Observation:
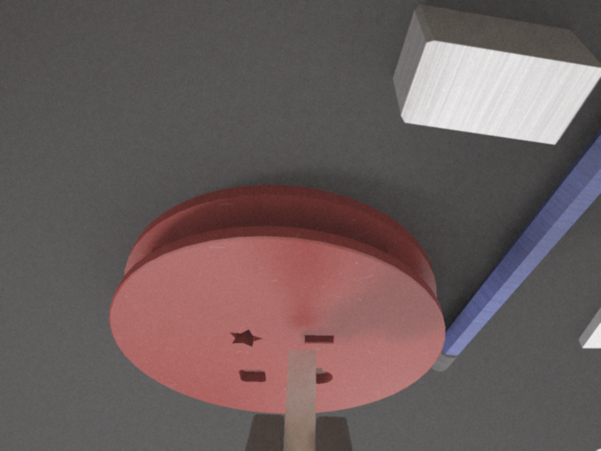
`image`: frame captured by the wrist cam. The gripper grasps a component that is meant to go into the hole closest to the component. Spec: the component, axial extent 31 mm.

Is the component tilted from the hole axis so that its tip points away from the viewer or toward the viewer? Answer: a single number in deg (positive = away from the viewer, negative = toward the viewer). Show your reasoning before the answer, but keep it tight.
If it were straight, the component would be seen about 61° from end-on
It's seen about 61° from end-on
Its rear end leans 61 - 61 = 0°
Answer: 0
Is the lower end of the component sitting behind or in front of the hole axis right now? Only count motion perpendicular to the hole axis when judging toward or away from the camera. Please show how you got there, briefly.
Tip at [302, 353], hole at [318, 339]
Gap along the axis ≈ 4.7 mm
Pushed straight in, it lands at [302, 337]
Its miss has a component of 1.9 px toward the viewer
Scale that way ≈ 1.93 px/mm
Offset = 1.9 / 1.93 = 1.0 mm
Answer: In front
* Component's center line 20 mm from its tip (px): [299, 432]
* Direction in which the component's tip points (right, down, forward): [0.03, -0.72, 0.69]
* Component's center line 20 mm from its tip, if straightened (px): [299, 432]
